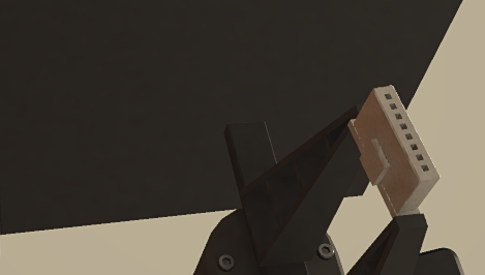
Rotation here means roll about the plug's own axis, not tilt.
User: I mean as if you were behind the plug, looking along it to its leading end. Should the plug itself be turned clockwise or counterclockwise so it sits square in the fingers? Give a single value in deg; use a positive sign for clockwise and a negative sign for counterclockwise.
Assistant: -7

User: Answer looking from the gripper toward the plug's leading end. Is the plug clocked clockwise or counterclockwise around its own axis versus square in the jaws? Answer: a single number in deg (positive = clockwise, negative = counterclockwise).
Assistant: 7
